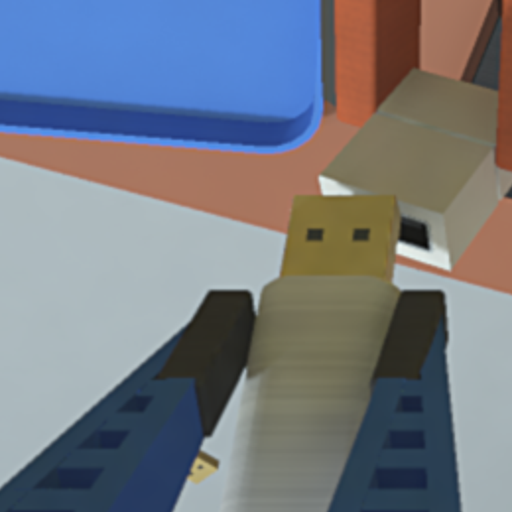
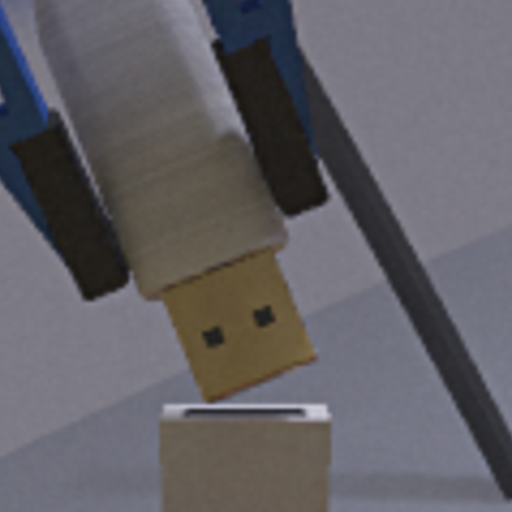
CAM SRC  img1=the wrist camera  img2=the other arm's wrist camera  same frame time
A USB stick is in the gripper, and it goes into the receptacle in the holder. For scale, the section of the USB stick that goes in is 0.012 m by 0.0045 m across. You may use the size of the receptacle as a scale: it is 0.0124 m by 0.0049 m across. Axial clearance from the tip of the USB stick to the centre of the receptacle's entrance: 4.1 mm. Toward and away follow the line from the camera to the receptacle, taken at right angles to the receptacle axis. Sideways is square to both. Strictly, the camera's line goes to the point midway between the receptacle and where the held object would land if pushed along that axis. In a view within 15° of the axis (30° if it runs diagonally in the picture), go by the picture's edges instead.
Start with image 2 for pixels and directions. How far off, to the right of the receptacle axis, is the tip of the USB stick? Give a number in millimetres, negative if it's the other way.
+2
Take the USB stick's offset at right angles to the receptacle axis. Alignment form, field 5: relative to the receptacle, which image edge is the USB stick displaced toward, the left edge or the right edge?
Right edge
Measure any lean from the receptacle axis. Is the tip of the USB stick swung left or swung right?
It's swung right.
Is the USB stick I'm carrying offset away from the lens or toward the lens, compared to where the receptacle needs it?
It's offset toward the lens.
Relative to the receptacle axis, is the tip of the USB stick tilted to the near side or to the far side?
near side
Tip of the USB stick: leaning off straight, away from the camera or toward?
Toward
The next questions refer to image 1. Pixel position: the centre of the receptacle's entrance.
[384, 223]
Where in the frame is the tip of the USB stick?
[348, 203]
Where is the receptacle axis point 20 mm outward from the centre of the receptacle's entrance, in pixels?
[293, 338]
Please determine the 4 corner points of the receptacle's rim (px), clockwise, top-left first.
[338, 195], [426, 223], [431, 251], [344, 223]
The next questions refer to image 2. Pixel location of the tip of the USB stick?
[262, 382]
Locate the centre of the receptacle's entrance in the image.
[245, 412]
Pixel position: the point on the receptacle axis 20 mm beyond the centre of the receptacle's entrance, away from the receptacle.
[245, 220]
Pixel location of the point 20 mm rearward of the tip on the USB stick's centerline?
[187, 200]
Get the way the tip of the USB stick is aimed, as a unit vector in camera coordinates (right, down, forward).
[0.37, 0.93, -0.01]
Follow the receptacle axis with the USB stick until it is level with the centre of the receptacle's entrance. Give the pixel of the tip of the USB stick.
[262, 422]
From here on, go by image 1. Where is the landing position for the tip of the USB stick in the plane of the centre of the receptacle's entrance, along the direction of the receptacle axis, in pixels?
[366, 182]
